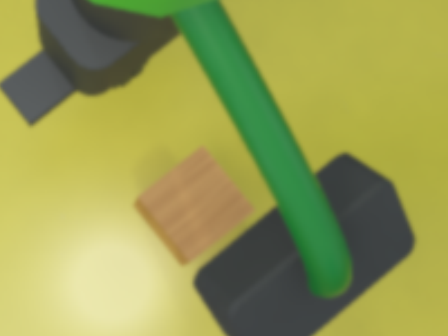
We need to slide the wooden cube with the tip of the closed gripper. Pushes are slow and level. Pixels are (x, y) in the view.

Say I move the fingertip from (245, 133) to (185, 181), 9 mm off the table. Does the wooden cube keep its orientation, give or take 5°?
No
